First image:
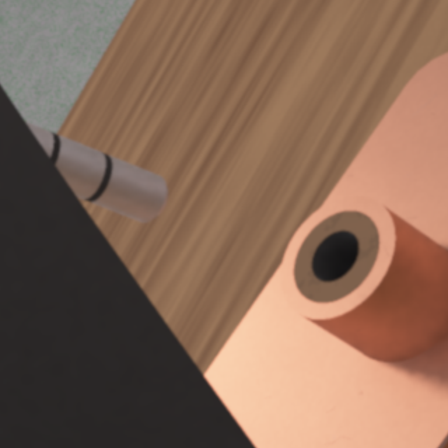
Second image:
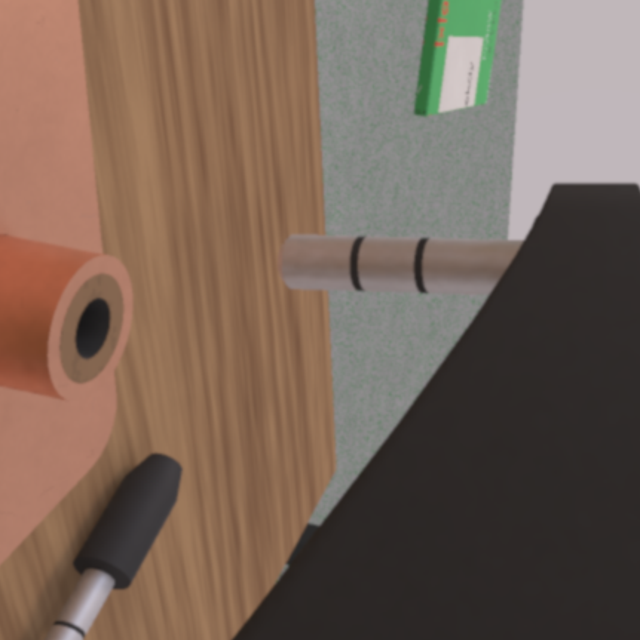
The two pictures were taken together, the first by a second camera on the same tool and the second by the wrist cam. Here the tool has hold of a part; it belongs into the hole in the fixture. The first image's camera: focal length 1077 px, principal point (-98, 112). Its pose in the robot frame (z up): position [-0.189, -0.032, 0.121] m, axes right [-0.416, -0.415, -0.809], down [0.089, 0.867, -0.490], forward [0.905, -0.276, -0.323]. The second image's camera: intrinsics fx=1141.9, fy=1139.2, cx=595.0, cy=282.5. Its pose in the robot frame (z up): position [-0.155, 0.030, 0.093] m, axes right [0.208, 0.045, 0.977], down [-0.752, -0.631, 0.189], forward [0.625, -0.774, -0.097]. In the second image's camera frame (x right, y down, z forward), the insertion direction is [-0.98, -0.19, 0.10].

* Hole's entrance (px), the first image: (335, 256)
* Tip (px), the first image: (157, 201)
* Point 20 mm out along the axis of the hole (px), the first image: (218, 179)
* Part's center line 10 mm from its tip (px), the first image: (91, 175)
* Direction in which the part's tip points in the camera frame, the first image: [0.89, 0.35, 0.28]
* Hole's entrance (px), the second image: (93, 328)
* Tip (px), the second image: (285, 261)
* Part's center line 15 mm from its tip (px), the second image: (409, 265)
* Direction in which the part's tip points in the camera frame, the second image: [-0.99, -0.03, 0.15]
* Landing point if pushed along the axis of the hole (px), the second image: (143, 233)
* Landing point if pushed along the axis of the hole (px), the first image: (254, 262)

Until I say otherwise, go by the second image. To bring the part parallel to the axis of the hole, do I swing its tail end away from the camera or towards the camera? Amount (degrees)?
4° away

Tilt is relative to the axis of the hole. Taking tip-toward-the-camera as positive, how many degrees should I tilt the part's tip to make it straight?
4 degrees

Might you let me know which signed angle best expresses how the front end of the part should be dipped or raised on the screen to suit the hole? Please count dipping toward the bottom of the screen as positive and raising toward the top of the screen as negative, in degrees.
-9°

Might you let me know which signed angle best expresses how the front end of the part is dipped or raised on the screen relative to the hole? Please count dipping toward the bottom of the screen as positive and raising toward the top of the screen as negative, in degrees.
+9°

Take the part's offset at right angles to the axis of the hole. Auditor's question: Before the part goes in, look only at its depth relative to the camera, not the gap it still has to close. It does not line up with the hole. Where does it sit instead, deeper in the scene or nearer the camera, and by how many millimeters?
Deeper in the scene, 6.3 mm
